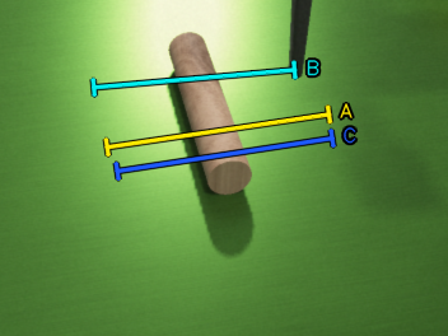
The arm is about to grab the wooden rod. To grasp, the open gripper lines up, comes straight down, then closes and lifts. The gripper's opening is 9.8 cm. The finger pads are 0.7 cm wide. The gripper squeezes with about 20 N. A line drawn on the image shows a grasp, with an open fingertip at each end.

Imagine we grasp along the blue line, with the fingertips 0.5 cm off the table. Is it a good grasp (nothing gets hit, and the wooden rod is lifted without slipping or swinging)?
Yes.
